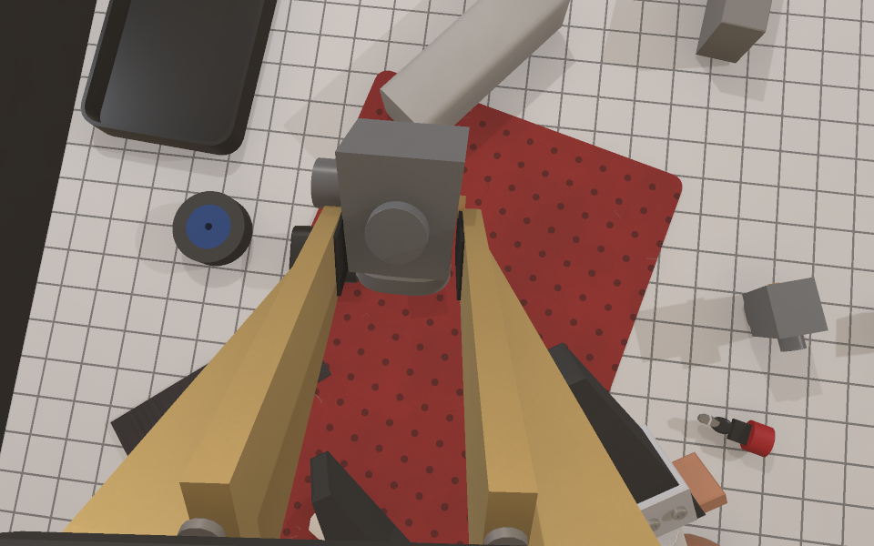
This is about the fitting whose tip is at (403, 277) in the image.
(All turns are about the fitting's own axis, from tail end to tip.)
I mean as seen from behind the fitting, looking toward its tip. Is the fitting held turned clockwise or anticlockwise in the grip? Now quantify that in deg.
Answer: clockwise, 4°

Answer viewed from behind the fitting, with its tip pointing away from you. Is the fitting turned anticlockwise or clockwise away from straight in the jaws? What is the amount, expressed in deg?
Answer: clockwise, 4°

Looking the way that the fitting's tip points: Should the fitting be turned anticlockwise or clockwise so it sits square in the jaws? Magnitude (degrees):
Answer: anticlockwise, 4°

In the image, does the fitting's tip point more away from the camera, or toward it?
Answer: away

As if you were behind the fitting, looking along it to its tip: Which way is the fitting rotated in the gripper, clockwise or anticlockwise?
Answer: clockwise
